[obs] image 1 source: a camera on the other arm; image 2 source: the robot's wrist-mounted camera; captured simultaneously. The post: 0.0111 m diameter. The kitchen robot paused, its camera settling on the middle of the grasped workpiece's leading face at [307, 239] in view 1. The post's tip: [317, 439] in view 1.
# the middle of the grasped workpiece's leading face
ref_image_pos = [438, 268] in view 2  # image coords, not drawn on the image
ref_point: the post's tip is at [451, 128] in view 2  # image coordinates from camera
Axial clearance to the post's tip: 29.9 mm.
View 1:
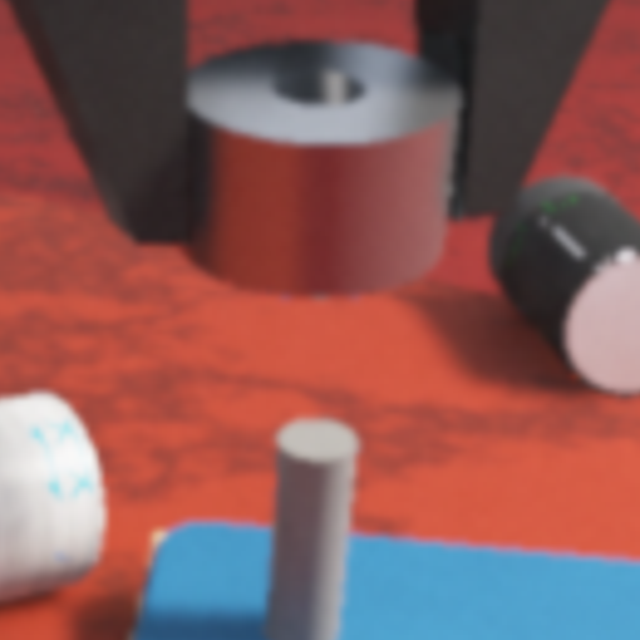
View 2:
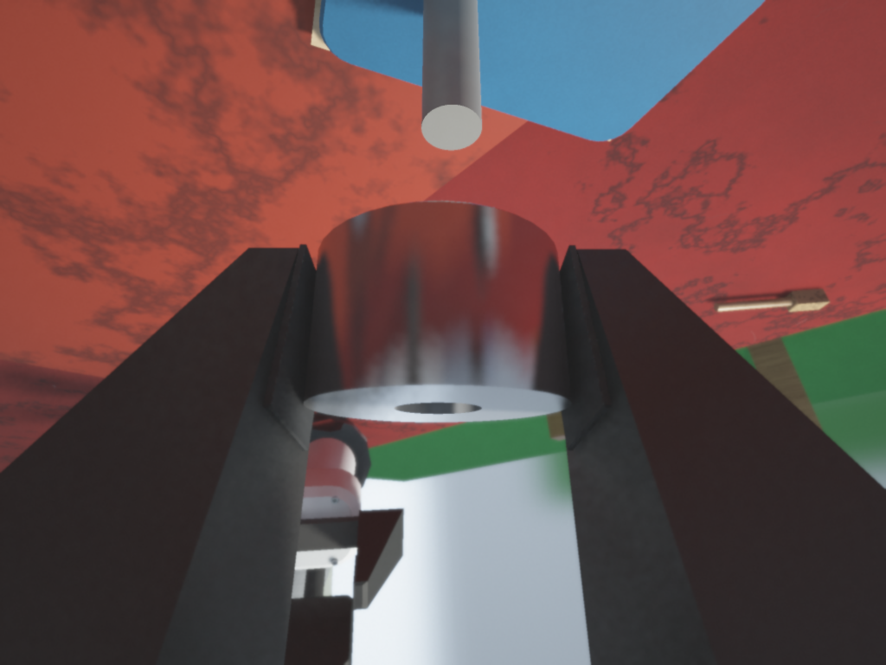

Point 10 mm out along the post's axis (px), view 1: [322, 378]
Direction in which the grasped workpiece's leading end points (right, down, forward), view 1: [0.03, 0.83, 0.56]
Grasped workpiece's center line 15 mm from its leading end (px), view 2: [438, 363]
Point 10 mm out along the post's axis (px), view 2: [452, 174]
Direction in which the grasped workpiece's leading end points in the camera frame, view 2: [0.00, -0.95, 0.30]
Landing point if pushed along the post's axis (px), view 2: [438, 113]
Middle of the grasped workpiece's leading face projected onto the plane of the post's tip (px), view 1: [293, 428]
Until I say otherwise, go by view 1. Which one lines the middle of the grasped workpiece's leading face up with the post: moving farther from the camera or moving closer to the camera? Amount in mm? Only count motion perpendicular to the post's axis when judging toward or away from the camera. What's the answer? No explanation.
2.6 mm closer
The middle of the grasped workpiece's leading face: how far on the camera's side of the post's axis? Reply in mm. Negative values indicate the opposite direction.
-2.6
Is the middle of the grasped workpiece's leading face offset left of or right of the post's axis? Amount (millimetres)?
3.5 mm left
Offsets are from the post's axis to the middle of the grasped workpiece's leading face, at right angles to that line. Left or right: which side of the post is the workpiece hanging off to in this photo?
left
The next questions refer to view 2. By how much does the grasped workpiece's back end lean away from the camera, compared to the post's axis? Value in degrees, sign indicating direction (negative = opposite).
0
